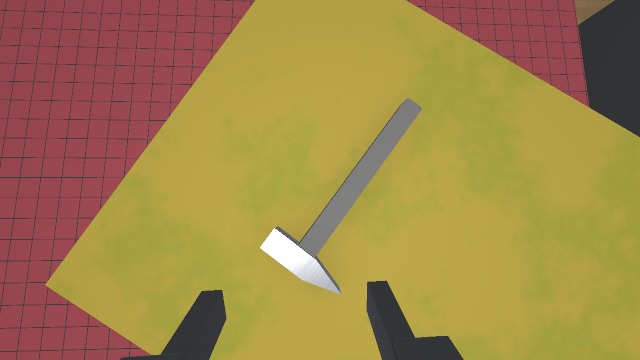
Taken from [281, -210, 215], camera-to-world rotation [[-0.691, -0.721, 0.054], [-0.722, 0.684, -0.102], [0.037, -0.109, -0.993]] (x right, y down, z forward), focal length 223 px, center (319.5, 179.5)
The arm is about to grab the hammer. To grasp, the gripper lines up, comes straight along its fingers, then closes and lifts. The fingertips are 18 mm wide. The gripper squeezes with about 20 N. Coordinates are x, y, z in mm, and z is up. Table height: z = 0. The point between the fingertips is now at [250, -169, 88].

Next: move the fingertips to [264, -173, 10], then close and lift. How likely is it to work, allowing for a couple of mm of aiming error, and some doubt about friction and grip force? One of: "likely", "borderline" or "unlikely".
borderline

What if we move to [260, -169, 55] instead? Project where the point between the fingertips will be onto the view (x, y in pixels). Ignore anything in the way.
[289, 268]
